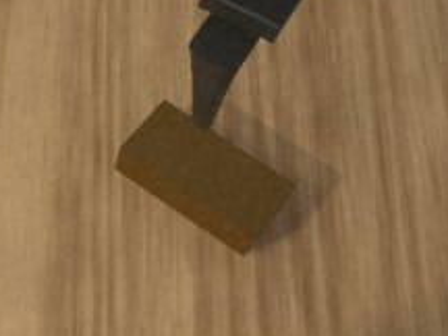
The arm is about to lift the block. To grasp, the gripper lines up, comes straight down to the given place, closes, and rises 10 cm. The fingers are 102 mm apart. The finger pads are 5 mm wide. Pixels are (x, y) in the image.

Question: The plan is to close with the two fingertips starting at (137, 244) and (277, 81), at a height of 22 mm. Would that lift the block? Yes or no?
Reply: No
